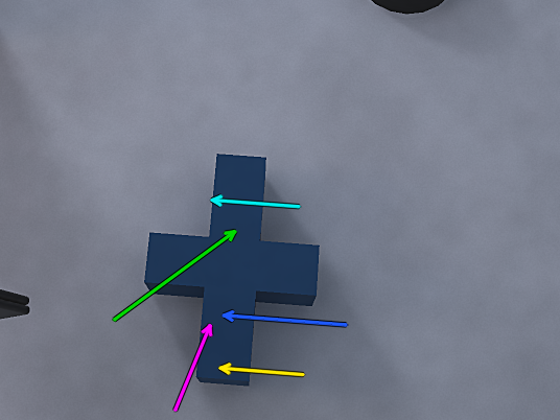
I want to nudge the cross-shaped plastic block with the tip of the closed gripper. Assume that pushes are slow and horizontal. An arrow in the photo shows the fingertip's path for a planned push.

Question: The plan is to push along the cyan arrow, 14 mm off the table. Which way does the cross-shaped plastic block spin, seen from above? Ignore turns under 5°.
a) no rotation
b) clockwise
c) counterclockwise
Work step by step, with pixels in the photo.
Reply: The push goes from [298, 206] to [212, 200].
In the photo, it goes mostly left.
The center of mass is at [233, 270].
The push's line passes above the center of mass.
Pushing left, above the center of mass, turns it counterclockwise.
Answer: c
